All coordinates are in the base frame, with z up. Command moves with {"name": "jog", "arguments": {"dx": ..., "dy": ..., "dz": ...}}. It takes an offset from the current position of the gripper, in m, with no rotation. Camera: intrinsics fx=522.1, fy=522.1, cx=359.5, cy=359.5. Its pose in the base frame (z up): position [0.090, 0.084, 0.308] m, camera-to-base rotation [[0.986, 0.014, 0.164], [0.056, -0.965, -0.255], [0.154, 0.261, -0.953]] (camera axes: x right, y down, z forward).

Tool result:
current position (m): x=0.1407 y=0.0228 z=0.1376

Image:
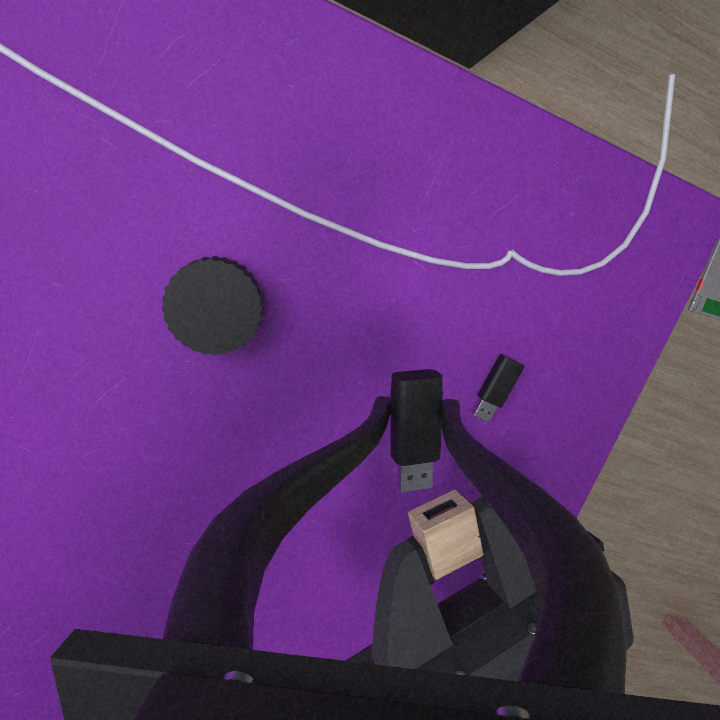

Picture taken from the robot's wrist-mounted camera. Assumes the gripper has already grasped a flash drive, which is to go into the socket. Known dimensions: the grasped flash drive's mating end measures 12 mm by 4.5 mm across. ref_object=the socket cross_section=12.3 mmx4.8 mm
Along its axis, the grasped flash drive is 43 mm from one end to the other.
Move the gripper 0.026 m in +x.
{"name": "jog", "arguments": {"dx": 0.0260, "dy": 0.0000, "dz": 0.0000}}
